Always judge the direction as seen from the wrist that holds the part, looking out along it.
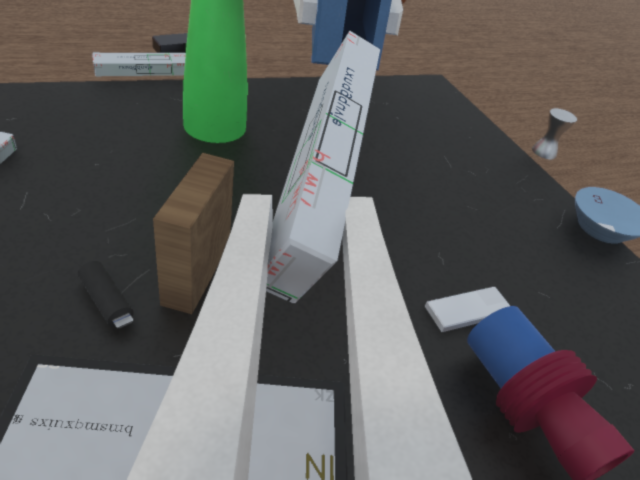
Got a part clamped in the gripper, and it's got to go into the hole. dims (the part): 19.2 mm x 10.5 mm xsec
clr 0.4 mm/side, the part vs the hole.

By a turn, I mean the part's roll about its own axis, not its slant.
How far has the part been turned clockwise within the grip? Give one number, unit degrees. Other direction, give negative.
+26

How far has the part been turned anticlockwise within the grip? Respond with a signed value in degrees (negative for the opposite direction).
-26
